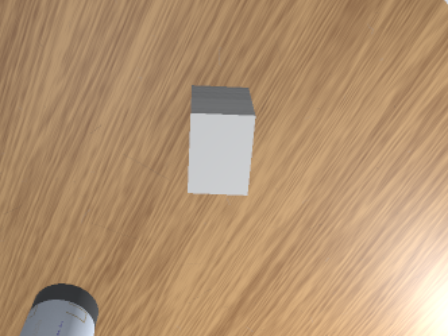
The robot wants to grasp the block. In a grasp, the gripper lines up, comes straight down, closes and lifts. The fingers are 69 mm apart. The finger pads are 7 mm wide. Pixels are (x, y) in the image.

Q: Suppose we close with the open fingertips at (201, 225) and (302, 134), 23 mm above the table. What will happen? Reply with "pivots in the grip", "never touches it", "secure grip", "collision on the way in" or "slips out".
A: slips out
